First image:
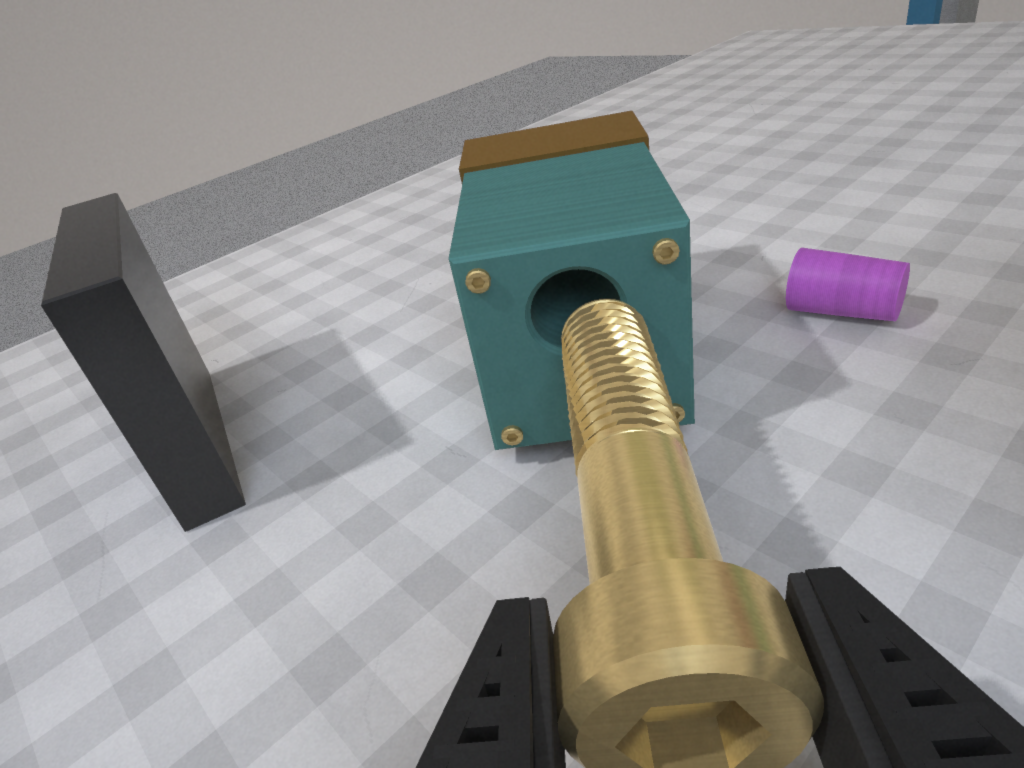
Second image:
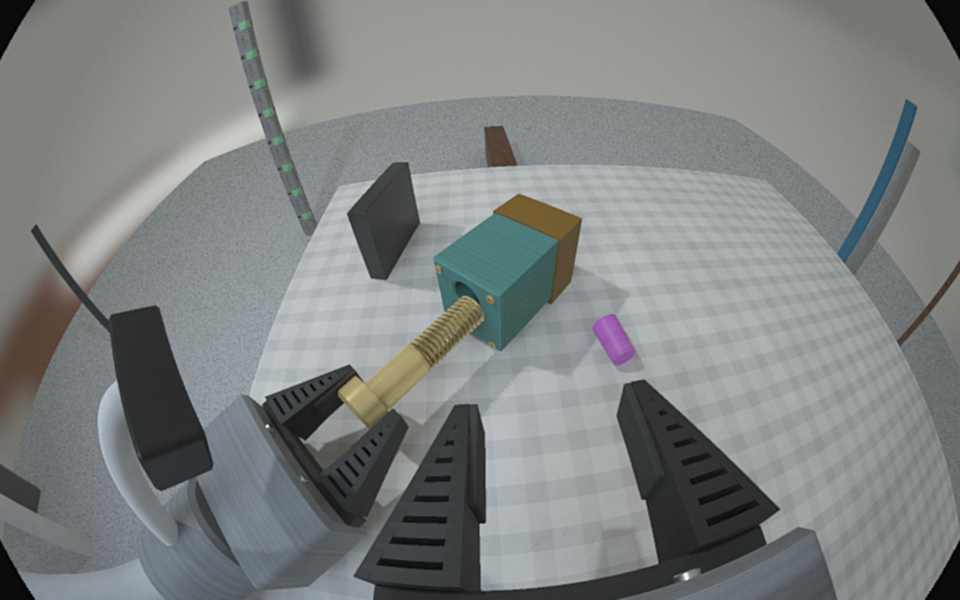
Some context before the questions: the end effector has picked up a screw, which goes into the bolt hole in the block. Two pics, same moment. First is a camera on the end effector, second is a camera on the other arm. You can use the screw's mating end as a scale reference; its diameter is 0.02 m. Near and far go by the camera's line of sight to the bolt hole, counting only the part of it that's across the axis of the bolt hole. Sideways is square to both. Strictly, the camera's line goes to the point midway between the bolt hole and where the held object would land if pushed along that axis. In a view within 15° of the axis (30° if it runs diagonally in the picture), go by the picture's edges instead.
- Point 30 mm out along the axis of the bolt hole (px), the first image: [588, 390]

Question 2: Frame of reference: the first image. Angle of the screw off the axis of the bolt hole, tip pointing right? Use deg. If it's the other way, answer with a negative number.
0
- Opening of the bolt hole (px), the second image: [465, 296]
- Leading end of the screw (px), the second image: [473, 308]
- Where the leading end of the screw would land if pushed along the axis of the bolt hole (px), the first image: [603, 335]
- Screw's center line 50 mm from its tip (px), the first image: [636, 486]
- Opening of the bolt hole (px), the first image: [576, 313]
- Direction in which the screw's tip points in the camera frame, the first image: [0.00, -0.57, 0.82]
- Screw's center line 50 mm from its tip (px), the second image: [413, 363]
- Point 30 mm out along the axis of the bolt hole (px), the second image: [430, 328]
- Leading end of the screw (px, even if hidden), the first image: [603, 335]
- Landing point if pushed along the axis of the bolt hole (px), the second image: [473, 308]

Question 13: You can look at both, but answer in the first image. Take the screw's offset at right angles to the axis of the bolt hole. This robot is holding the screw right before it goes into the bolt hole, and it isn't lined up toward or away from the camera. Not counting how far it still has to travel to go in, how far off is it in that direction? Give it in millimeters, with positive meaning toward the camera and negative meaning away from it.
-6.9 mm

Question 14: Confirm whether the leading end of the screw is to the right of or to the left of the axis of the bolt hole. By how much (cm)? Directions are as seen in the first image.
Right, 0.50 cm
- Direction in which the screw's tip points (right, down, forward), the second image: [0.65, -0.59, 0.48]

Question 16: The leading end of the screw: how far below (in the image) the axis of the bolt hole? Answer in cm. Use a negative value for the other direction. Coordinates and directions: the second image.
0.81

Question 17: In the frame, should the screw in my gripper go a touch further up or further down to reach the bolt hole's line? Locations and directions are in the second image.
up
